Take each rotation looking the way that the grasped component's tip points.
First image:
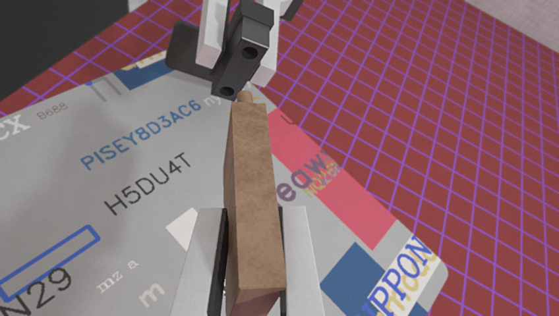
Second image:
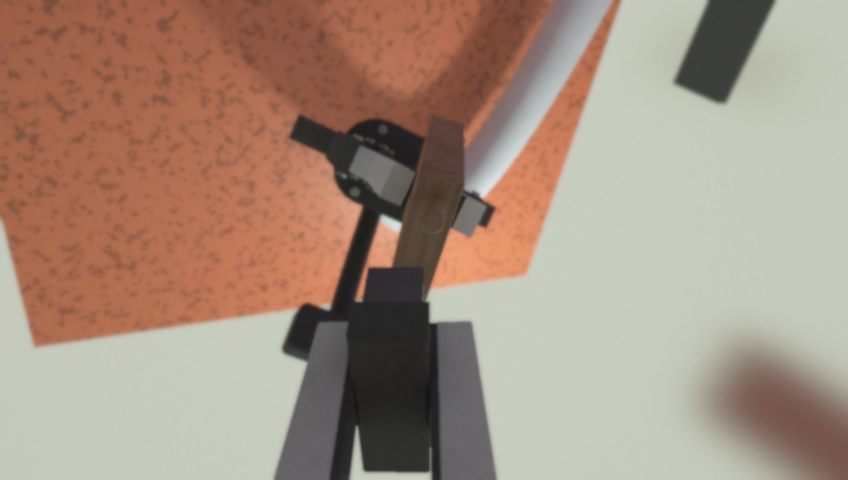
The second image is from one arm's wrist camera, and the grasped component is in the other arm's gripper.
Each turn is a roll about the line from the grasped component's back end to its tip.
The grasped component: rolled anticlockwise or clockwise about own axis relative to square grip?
clockwise
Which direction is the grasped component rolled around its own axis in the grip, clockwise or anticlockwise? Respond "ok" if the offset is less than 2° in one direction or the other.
clockwise
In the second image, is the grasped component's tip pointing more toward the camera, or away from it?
toward
